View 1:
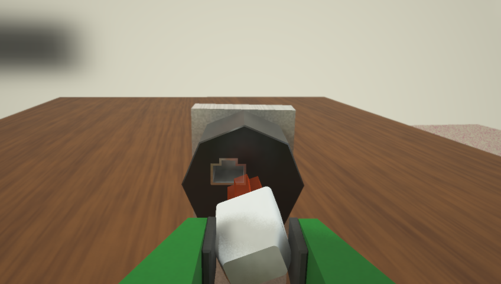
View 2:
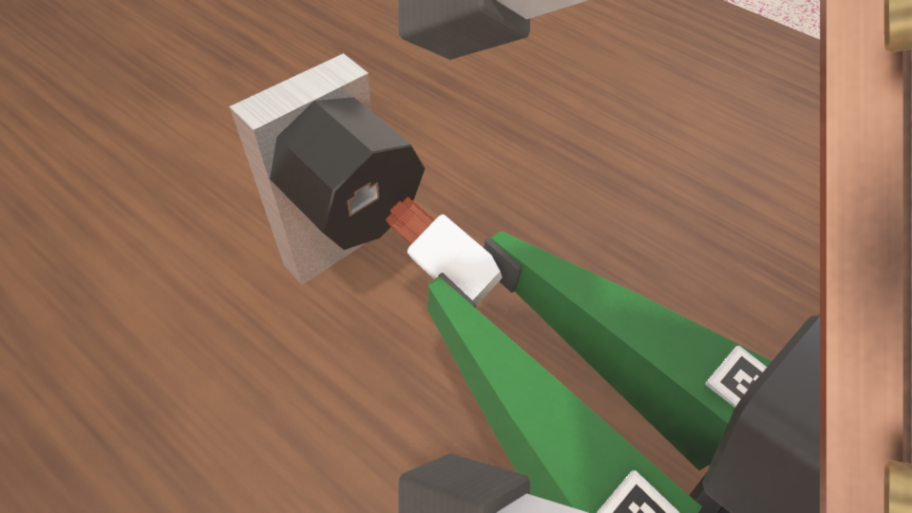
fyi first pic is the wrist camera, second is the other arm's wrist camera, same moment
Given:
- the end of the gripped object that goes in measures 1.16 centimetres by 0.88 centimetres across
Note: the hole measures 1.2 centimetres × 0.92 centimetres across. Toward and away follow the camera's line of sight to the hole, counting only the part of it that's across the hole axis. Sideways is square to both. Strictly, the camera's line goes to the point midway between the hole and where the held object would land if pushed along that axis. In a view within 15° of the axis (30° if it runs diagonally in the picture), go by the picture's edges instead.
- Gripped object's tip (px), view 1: (245, 189)
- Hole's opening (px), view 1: (228, 174)
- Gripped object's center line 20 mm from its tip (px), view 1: (249, 217)
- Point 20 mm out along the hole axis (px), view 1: (226, 194)
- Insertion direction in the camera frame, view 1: [-0.03, -0.25, 0.97]
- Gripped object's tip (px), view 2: (398, 211)
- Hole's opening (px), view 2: (363, 199)
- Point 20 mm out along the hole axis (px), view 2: (399, 232)
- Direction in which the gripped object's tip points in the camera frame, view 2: [-0.71, -0.62, 0.32]
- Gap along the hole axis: 0.0118 m
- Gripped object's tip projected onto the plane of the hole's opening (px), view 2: (378, 192)
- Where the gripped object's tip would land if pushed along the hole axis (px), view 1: (245, 177)

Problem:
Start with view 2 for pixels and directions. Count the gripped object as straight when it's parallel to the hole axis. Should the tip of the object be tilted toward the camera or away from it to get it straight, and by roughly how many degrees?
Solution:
Away from the camera, 4°

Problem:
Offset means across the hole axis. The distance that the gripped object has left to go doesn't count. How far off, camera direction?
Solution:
4.1 mm too far from the camera.

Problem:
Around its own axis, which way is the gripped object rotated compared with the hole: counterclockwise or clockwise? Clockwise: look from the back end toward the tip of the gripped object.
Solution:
Counterclockwise

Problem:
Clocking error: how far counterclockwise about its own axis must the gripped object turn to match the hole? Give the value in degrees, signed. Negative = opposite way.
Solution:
-21

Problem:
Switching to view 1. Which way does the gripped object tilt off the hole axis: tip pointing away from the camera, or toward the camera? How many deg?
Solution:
3 degrees toward

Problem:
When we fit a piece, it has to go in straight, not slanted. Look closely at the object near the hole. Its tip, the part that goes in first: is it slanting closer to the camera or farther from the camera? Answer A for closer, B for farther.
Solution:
A
